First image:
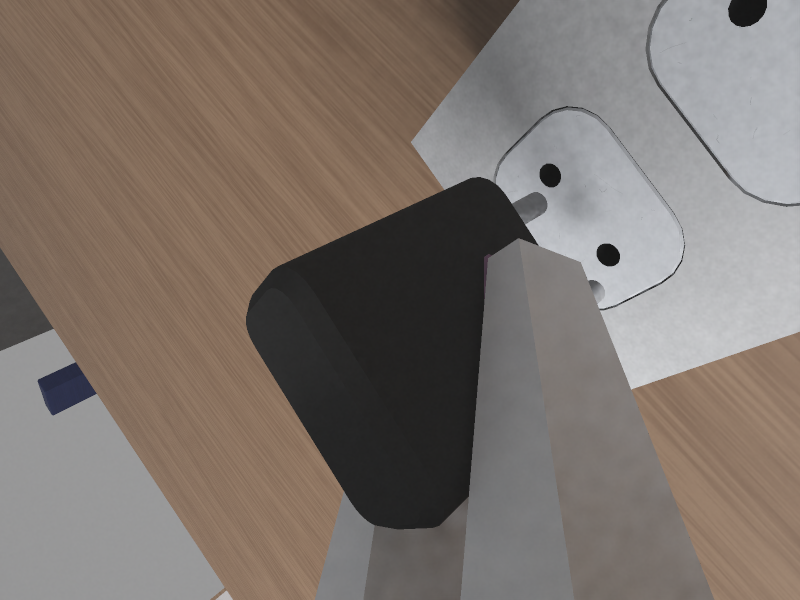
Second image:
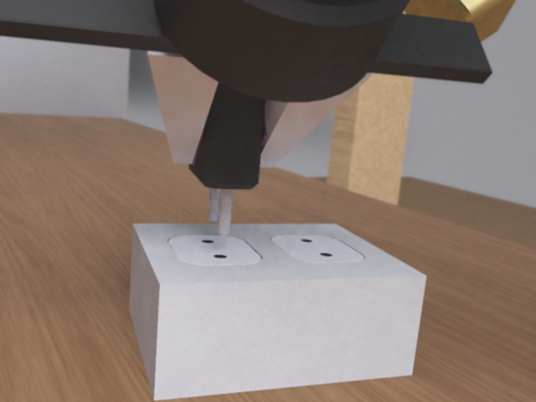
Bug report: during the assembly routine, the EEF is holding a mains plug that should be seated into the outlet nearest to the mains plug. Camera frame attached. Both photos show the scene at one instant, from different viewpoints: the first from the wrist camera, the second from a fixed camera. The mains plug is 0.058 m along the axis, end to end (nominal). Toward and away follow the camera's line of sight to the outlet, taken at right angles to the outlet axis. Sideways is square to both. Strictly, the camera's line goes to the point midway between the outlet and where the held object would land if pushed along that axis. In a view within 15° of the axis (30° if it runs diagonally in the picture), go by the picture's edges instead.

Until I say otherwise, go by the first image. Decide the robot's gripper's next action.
Turn the mains plug 3.4° anticlockwise, as seen from its rear end. Move the mains plug 3.6 mm toward the top of the picture. Then guide it straight in.

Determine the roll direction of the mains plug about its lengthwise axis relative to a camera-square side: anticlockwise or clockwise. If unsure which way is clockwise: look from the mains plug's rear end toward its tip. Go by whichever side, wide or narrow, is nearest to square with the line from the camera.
clockwise
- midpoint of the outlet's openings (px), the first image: (578, 214)
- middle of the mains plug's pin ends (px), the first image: (566, 246)
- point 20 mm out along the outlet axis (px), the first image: (520, 252)
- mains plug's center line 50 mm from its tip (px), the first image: (369, 382)
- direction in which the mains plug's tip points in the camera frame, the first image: [0.69, -0.41, 0.60]
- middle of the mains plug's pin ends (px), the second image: (218, 227)
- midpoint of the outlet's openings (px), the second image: (213, 248)
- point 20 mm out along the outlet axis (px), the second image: (217, 194)
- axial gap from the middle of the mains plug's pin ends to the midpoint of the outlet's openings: 8.9 mm
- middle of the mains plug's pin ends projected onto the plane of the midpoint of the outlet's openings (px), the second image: (216, 251)
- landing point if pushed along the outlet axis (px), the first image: (590, 229)
